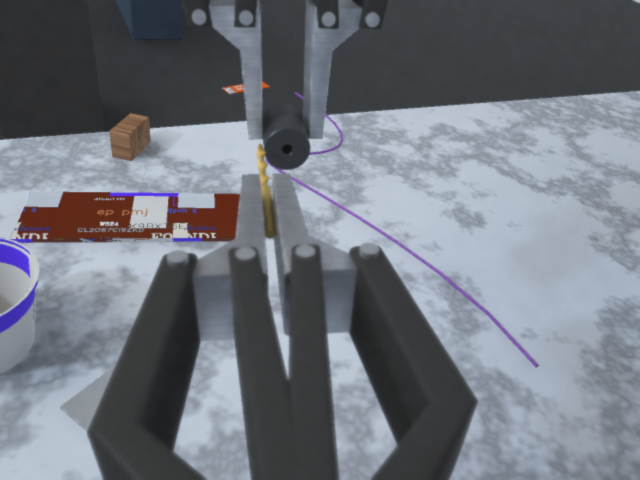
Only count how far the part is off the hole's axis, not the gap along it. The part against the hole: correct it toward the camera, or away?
away
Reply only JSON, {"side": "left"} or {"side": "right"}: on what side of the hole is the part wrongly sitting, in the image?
{"side": "left"}
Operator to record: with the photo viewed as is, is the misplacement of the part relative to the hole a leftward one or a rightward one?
Leftward
